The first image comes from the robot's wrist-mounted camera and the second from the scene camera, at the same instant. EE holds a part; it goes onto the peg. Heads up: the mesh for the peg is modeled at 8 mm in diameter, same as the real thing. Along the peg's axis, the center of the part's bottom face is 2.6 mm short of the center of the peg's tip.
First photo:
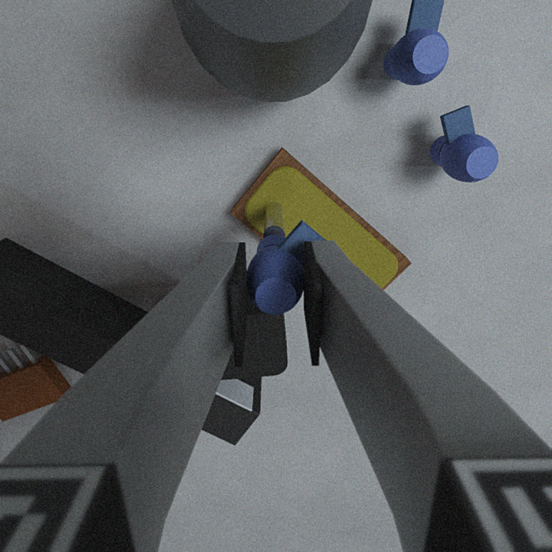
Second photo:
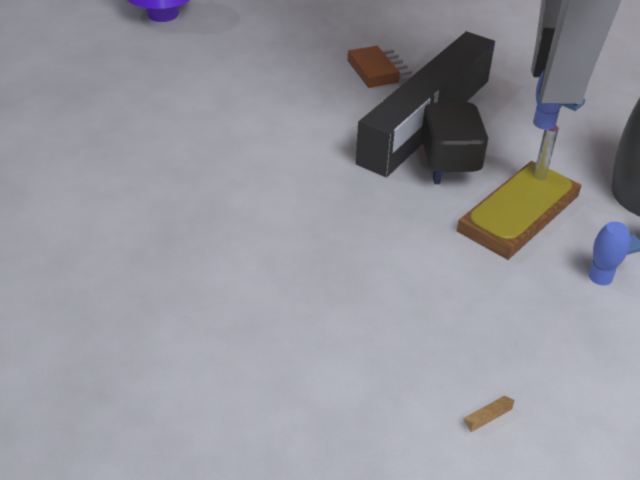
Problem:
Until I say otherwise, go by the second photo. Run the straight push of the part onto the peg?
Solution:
Not yet. Shift the part 4.7 mm right and 1.6 mm to the far side. Then push it straight on.
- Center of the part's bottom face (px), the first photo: (275, 251)
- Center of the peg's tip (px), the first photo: (274, 236)
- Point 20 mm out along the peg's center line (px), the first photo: (274, 255)
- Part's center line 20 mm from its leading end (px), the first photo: (275, 273)
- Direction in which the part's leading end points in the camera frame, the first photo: [-0.01, -0.40, 0.92]
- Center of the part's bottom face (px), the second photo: (544, 123)
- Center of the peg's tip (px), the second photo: (551, 127)
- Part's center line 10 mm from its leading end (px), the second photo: (547, 109)
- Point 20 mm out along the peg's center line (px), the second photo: (559, 98)
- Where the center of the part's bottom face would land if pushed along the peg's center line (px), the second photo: (543, 127)
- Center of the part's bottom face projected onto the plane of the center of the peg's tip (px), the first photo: (275, 249)
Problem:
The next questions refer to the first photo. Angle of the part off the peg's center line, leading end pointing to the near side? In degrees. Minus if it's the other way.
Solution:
0
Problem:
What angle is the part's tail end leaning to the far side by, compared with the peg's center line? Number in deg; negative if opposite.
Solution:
0
